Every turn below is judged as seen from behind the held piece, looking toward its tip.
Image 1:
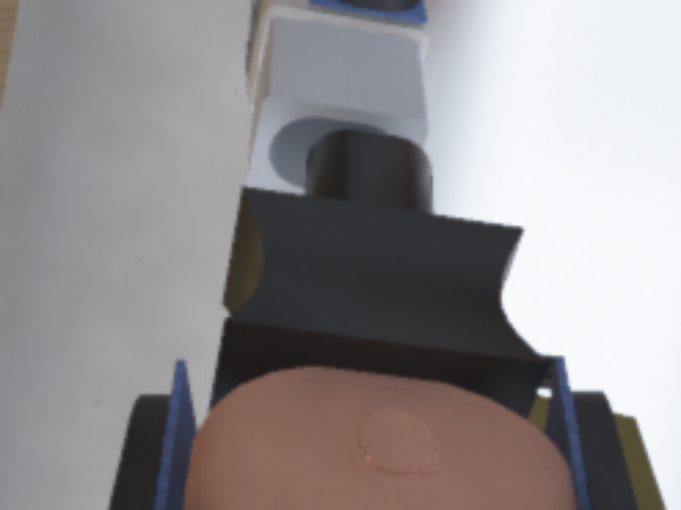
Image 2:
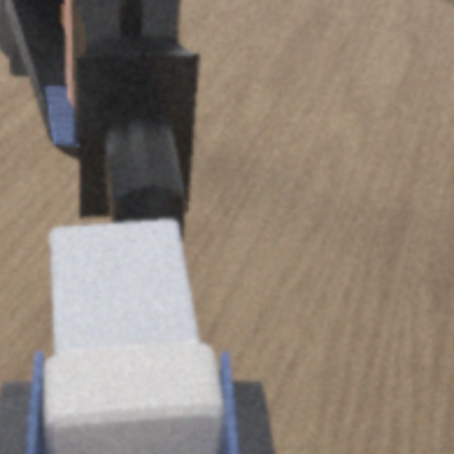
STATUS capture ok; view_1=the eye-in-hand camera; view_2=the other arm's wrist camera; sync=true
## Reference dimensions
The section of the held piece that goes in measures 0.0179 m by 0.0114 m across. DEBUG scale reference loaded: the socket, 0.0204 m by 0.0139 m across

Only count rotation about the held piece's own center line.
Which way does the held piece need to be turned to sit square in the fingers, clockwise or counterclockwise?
Counterclockwise
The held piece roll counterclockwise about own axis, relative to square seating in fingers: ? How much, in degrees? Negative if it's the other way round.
-11.5
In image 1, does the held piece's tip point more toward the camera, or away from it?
Away
